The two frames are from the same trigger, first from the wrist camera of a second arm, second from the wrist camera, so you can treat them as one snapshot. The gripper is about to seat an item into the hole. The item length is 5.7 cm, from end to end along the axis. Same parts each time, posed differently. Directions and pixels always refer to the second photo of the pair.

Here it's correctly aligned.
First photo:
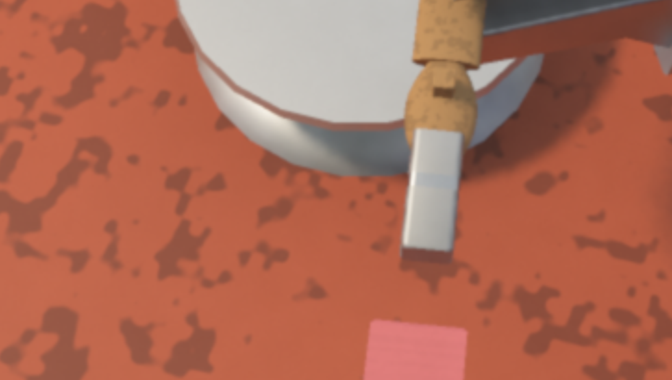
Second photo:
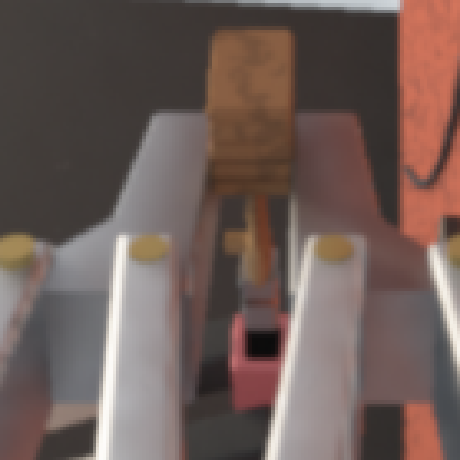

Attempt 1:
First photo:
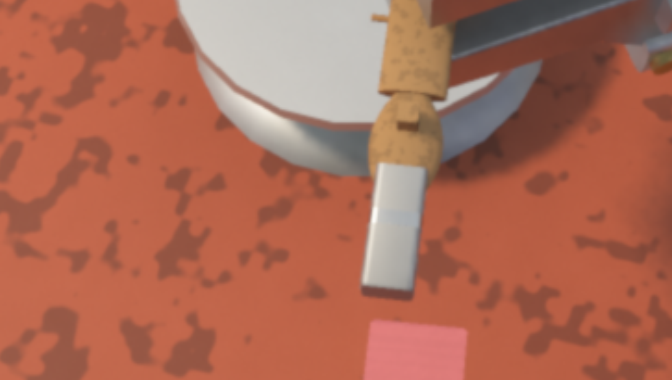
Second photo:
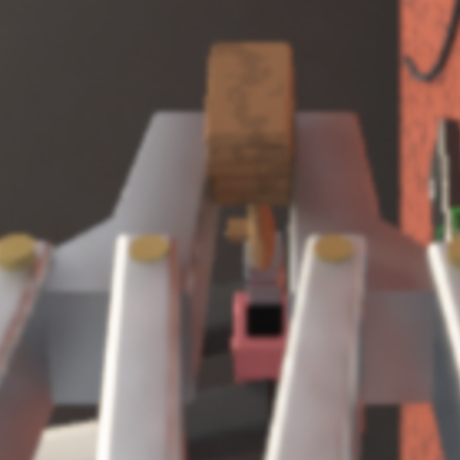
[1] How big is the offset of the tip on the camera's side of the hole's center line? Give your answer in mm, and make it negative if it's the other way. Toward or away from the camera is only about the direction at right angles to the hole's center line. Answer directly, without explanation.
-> -3.7
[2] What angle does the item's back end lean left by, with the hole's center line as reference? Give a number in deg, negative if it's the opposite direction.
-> 0.9
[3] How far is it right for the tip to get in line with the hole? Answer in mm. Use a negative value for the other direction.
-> -0.6

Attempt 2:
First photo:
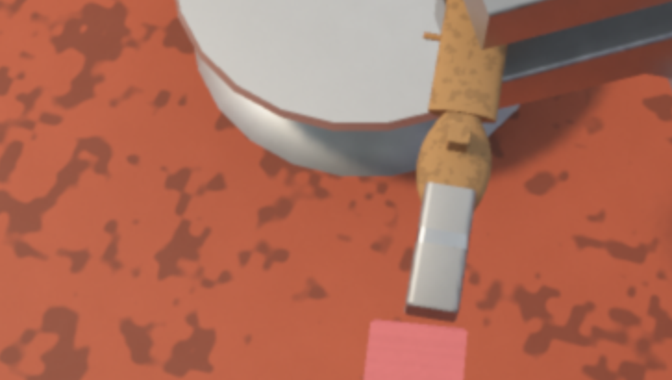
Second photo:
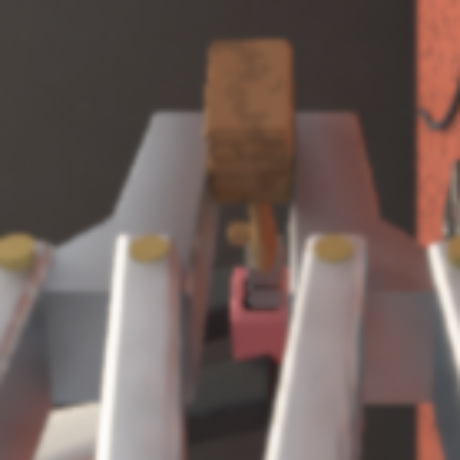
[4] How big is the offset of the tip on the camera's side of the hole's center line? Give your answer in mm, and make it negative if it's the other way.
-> 1.3
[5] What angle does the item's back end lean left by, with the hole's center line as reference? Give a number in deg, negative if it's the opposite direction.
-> 1.1
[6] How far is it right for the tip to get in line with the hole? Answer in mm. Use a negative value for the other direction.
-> -1.1

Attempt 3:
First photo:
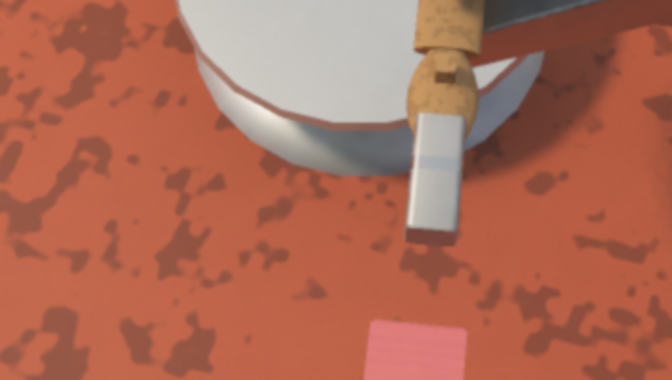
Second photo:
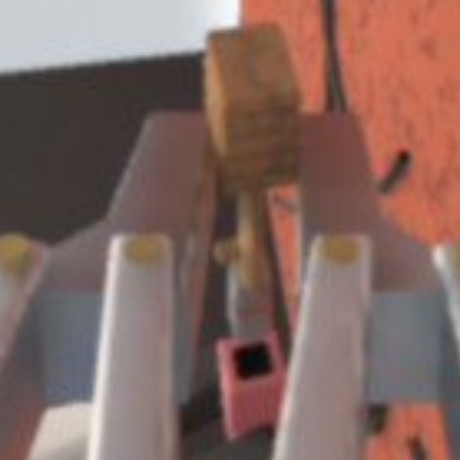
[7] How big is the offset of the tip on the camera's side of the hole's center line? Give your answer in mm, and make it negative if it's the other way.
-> 0.3
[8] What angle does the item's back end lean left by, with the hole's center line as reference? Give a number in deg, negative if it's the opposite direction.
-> -2.5
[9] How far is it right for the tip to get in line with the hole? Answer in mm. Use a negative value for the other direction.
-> 0.0

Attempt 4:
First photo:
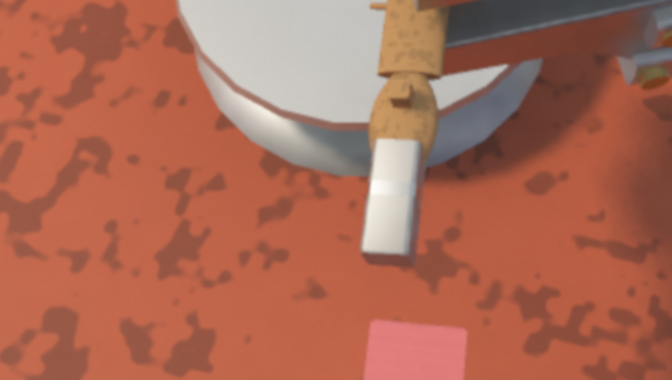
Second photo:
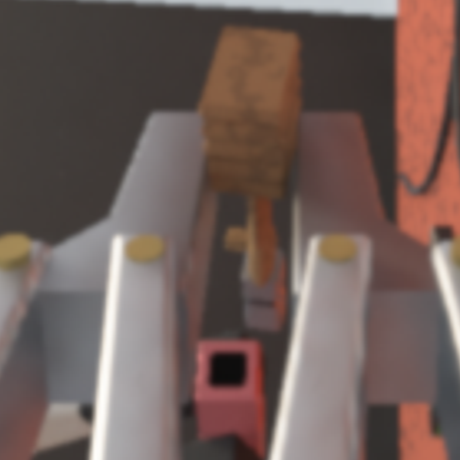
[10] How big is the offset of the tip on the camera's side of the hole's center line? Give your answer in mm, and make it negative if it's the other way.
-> -3.6
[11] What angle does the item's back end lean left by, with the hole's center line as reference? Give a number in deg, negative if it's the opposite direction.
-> 0.4
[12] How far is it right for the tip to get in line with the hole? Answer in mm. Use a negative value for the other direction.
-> -6.8
